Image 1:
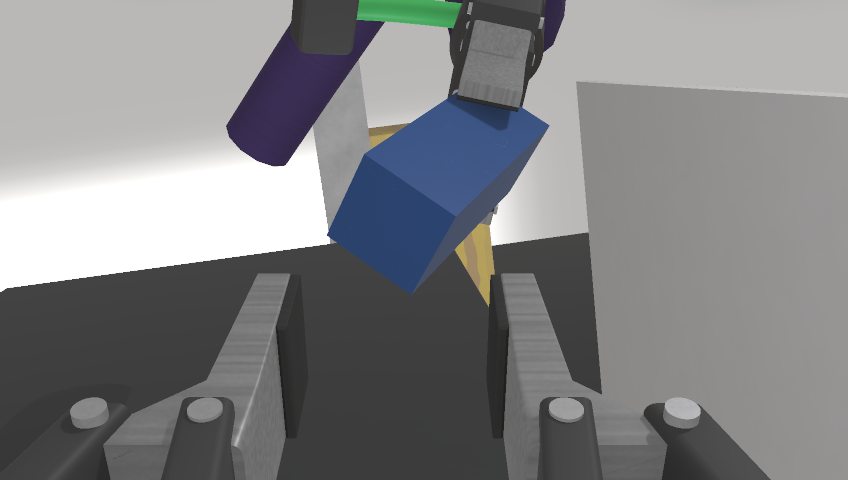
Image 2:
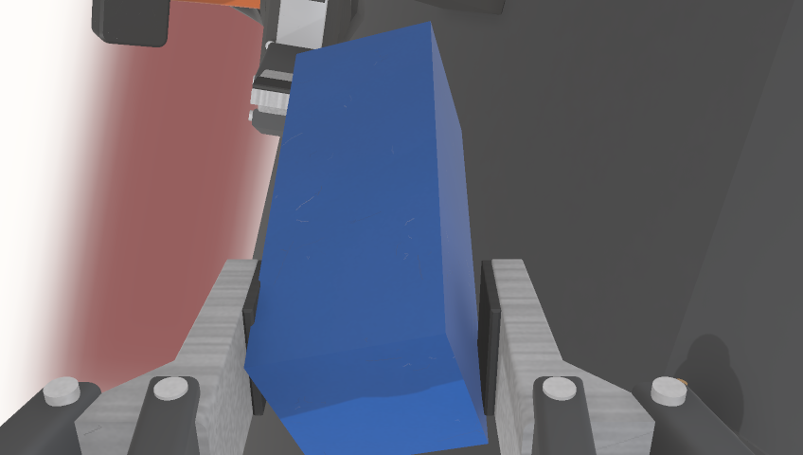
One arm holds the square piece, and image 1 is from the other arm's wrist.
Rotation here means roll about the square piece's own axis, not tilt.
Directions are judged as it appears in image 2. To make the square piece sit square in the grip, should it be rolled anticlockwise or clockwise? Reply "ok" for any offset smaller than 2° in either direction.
Clockwise
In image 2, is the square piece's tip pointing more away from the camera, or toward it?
Away
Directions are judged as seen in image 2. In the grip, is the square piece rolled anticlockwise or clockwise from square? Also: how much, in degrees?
16° anticlockwise
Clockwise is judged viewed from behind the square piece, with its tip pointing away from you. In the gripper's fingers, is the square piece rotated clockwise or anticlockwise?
Anticlockwise
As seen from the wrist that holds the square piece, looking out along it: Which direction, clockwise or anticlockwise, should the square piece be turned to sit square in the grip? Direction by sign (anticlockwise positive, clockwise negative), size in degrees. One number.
-16
